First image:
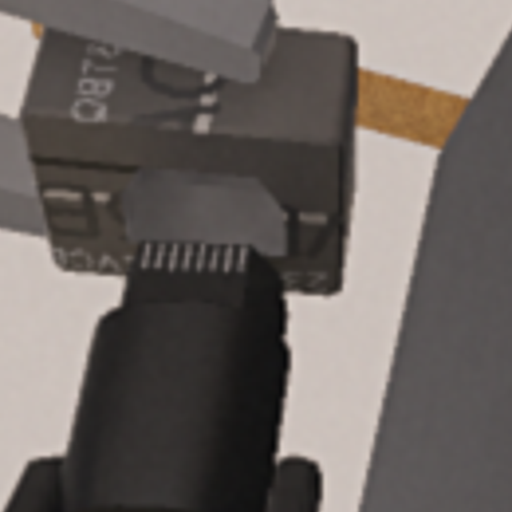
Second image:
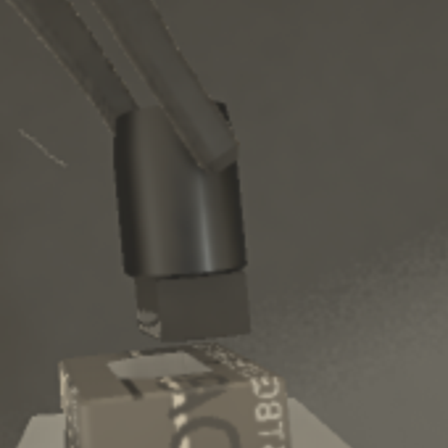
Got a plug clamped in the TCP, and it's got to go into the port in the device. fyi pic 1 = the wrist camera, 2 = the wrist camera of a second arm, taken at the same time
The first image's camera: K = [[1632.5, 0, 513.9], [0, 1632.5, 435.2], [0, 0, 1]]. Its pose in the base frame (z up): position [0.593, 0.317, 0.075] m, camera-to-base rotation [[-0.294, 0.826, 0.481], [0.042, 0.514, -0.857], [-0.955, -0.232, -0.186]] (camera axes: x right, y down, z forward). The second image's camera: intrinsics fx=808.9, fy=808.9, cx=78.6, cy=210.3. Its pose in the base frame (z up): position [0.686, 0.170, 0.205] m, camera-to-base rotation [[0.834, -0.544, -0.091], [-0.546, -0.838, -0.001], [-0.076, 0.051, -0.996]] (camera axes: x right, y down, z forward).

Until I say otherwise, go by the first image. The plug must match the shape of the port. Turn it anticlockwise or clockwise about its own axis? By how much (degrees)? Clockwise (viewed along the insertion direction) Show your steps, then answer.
Across its tip, its midline runs from [130, 273] to [283, 280]
Matched to the port, that would run from [128, 269] to [283, 284]
So it's rolled about 5° anticlockwise
=> clockwise, 5°
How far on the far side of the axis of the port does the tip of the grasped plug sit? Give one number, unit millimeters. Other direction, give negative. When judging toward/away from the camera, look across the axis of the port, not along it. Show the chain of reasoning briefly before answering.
The first image: tip at [206, 277], port at [203, 211]
The second image: tip at [189, 331], port at [155, 365]
Let g be the gap along the axis, d the offset away from the first image's camera, and s the offset to the right in the first image
s ≈ 1.7 mm
In the first image it looks 7.2 mm out along the axis: 0.79 g + 0.62 d = 7.2
In the second image it looks 6.0 mm across the axis (right is positive): 1.0 d - 0.01 s = 6.0
Solving: g = 4.4 mm, d = 6.0 mm
=> 6.0
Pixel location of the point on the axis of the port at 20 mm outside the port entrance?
[175, 357]
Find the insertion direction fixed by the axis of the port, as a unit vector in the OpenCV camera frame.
[0.05, -0.85, 0.53]
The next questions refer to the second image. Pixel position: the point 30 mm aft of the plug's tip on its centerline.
[171, 142]
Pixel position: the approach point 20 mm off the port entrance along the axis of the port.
[142, 237]
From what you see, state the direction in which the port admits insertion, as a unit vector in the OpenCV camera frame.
[0.09, 1.00, -0.01]
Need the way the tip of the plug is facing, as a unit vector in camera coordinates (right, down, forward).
[0.09, 1.00, -0.01]
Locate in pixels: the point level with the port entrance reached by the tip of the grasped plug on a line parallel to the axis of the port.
[192, 360]
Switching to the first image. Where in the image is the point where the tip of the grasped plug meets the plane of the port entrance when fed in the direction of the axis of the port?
[212, 246]
